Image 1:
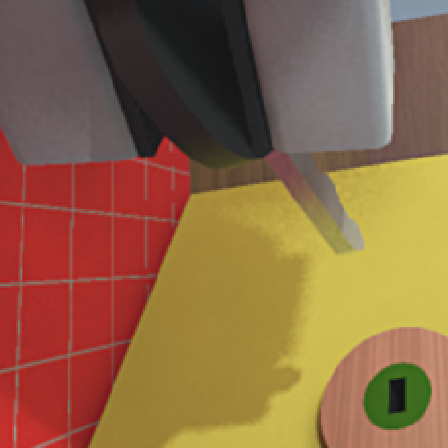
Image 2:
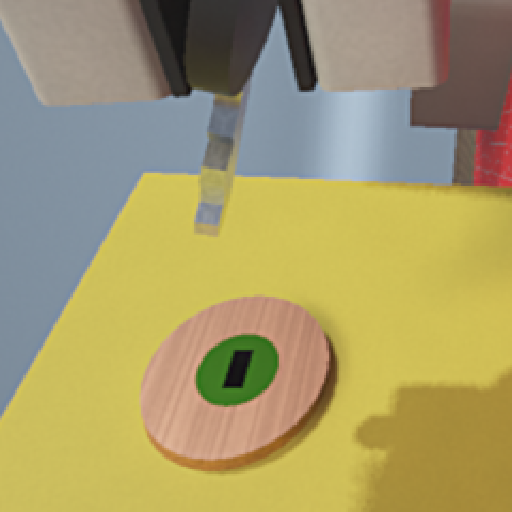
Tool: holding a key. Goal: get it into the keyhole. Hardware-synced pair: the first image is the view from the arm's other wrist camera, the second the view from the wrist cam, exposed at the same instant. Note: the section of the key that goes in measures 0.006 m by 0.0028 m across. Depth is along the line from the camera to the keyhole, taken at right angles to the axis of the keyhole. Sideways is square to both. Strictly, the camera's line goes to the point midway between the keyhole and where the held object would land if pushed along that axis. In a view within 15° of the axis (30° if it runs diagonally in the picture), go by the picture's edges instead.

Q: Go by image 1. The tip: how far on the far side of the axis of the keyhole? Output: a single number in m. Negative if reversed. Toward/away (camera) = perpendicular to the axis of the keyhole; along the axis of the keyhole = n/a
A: 0.0031
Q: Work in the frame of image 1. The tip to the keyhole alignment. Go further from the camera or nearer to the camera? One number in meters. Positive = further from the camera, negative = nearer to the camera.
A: -0.0031
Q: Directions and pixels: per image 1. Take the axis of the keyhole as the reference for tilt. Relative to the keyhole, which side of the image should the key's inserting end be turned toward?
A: Left
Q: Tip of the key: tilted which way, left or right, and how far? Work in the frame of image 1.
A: 11° to the right
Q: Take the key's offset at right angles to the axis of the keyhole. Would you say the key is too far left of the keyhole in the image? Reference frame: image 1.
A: No
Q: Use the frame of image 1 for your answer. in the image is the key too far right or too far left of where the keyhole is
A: too far right
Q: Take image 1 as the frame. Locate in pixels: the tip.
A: [355, 248]
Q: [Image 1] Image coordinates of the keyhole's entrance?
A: [397, 395]
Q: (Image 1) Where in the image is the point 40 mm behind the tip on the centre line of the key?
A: [200, 27]
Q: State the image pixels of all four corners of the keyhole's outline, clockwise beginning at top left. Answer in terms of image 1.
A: [389, 379], [406, 376], [406, 411], [388, 414]
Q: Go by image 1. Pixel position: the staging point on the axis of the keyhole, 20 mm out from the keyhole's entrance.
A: [372, 324]
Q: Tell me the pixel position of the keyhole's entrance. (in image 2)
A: [238, 368]
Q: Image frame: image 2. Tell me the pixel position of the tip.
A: [208, 229]
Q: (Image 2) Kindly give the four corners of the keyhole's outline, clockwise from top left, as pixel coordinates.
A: [233, 350], [253, 350], [242, 388], [221, 388]
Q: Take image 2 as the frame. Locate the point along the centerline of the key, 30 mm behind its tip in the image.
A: [242, 27]
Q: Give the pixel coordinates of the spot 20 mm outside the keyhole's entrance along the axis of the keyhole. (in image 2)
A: [227, 281]
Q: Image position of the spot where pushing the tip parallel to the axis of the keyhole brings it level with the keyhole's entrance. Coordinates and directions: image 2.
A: [230, 389]
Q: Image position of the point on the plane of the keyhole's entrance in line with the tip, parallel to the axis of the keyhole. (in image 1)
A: [399, 376]
